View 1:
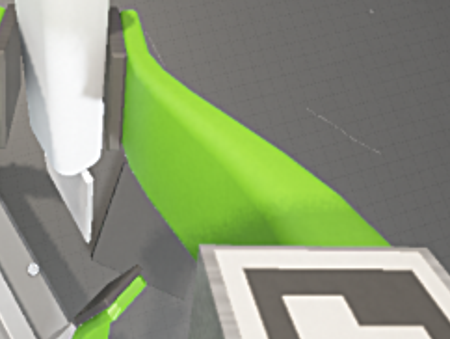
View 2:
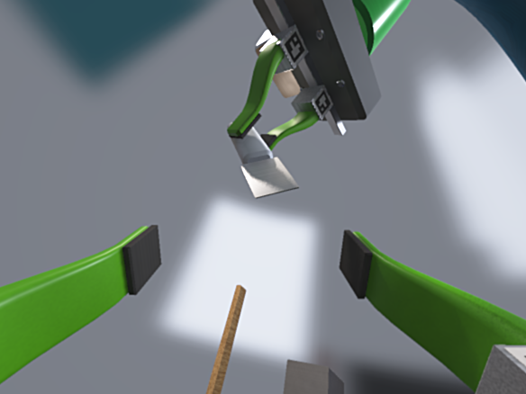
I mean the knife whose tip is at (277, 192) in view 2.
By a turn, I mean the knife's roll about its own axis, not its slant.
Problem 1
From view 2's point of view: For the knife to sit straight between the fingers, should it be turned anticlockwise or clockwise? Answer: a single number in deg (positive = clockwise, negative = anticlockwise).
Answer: -31.0
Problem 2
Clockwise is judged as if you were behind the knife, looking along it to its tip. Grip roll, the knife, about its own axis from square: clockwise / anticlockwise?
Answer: Anticlockwise
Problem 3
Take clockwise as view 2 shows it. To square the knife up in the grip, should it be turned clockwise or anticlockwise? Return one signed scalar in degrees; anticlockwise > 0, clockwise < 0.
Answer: 31.0
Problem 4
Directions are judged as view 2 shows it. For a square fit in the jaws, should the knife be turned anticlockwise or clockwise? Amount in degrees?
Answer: Anticlockwise, 31.0°
